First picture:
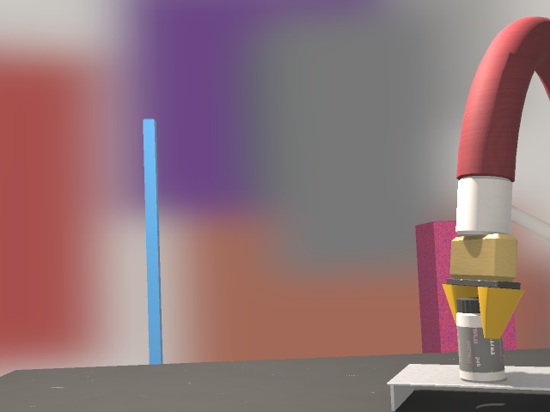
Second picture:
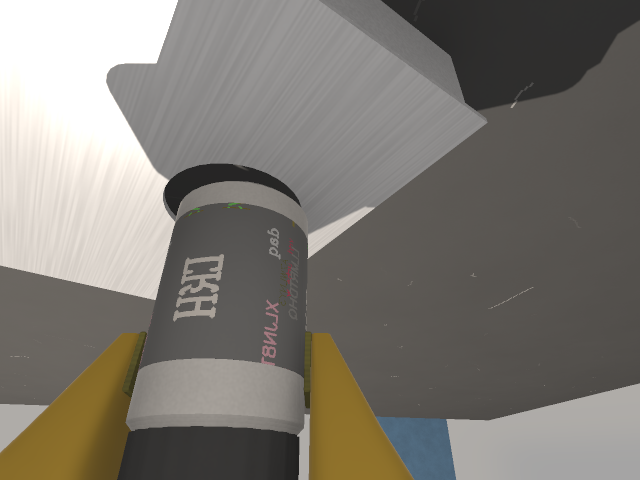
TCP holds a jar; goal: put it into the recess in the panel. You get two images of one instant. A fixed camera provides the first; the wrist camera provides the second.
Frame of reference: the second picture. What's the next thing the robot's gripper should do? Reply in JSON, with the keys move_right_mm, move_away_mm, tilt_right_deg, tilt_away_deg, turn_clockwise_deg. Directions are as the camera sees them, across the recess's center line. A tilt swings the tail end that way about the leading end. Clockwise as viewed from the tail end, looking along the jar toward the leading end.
{"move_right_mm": -3.7, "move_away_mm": -3.0, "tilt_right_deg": 0, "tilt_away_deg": 0, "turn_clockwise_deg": 0}
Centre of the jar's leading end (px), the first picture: (482,379)
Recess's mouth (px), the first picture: (484,378)
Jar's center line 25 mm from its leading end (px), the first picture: (480,351)
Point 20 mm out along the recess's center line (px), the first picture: (483,356)
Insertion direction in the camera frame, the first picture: [0.04, 1.00, -0.08]
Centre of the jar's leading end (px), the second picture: (245,218)
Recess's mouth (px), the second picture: (234,211)
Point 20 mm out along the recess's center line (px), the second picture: (225,268)
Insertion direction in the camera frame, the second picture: [0.00, -0.84, 0.54]
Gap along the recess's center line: 0.1 mm
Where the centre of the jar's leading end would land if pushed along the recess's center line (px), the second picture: (245,218)
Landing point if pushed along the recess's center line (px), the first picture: (482,379)
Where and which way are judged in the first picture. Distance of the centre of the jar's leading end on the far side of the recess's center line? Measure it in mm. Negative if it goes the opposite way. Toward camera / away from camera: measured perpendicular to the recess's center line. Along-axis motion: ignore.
-4.3
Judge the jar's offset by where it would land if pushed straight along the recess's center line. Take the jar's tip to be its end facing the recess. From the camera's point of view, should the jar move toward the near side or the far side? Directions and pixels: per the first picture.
Toward the far side.
